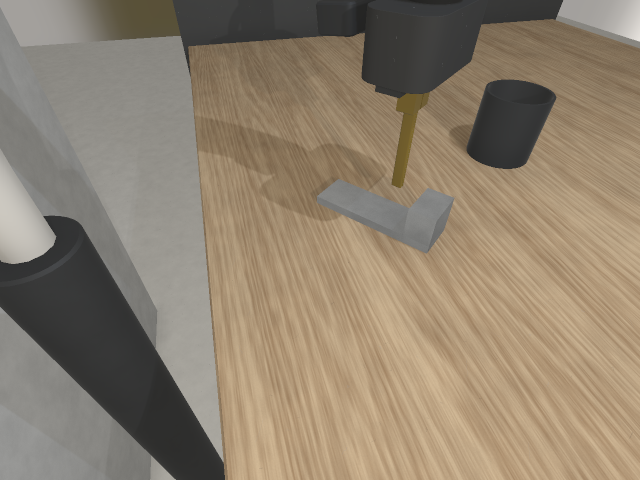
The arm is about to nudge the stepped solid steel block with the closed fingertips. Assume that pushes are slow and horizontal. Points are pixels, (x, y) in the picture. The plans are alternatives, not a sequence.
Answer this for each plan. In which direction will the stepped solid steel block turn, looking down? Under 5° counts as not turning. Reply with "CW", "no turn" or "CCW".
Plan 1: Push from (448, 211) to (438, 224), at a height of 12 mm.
CW
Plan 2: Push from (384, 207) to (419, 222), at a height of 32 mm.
CCW
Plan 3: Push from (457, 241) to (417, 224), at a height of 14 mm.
no turn
